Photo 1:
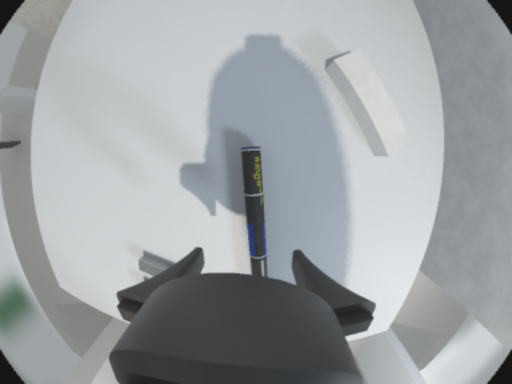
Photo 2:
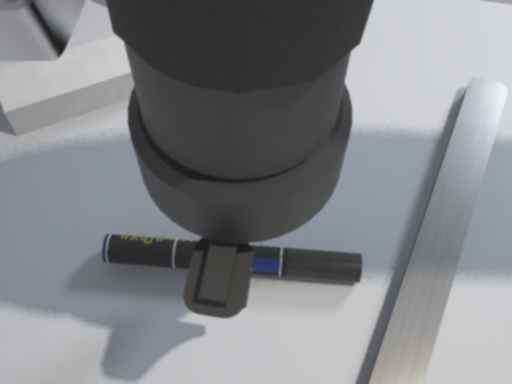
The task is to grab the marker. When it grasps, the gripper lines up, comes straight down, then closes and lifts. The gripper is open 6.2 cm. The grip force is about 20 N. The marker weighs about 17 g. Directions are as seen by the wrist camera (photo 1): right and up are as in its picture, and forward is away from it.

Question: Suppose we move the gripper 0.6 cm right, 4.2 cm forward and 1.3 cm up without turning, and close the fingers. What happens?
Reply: It's held firmly, and lifts cleanly.
